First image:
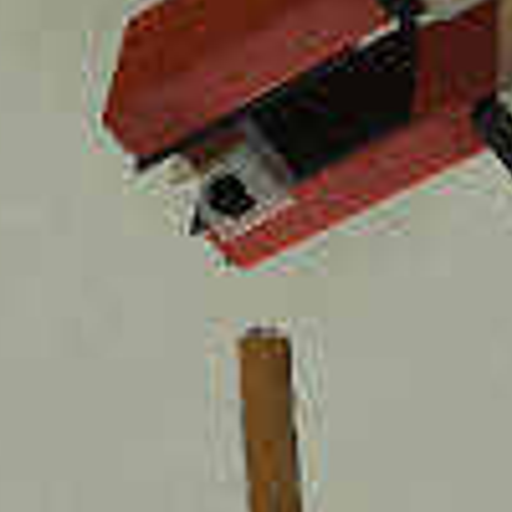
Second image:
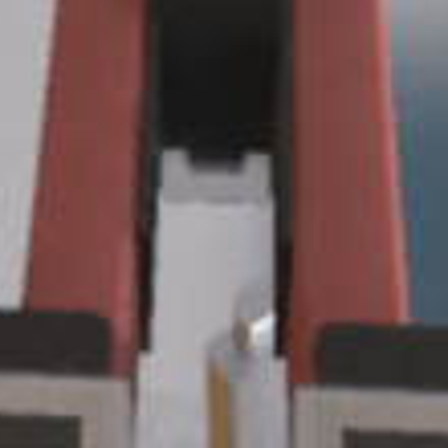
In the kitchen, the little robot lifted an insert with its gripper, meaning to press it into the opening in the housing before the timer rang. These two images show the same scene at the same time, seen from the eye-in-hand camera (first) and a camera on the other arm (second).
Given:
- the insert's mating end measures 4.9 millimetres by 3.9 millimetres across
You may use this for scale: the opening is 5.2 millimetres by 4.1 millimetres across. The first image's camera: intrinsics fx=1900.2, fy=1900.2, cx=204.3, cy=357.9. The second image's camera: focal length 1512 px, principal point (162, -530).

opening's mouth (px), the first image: (232, 195)
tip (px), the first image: (262, 345)
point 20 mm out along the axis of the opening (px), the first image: (227, 320)
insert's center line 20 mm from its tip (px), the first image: (272, 490)
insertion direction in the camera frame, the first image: [0.03, -0.64, 0.77]
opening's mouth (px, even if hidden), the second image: (216, 156)
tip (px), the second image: (260, 305)
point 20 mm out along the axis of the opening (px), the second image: (213, 294)
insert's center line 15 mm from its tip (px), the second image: (258, 405)
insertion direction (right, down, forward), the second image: [-0.01, -0.85, -0.52]
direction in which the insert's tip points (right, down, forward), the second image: [-0.01, -0.89, -0.46]
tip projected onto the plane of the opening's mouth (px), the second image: (267, 168)
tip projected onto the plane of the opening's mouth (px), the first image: (264, 219)
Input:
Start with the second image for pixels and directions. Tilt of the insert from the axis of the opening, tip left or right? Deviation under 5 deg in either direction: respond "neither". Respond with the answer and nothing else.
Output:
neither
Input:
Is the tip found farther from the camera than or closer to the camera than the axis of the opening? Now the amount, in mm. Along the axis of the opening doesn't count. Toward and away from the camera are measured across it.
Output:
closer, 1 mm
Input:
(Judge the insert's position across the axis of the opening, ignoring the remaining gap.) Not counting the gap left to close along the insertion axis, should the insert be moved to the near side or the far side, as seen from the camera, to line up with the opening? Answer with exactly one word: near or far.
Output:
far
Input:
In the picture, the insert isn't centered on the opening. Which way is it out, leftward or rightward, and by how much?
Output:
Rightward, 4 mm
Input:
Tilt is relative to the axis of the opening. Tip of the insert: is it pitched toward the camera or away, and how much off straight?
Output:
Away, 3.5°
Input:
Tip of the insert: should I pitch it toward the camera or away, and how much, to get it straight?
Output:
Toward, 3.5°
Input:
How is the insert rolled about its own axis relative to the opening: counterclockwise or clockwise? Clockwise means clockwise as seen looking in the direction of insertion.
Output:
clockwise
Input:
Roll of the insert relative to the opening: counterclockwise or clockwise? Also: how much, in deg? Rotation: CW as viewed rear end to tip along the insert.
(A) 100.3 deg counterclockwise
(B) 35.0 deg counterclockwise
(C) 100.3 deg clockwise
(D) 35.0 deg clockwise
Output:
D
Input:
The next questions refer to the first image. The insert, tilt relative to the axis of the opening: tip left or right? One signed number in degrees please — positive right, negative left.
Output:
-3.1
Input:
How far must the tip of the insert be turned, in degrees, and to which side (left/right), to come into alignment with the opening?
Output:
3.1 degrees, right
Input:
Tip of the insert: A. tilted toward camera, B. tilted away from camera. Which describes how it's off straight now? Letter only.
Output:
B
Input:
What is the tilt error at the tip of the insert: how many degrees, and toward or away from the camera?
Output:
1.7° away from the camera
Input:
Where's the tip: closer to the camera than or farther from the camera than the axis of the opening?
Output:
farther
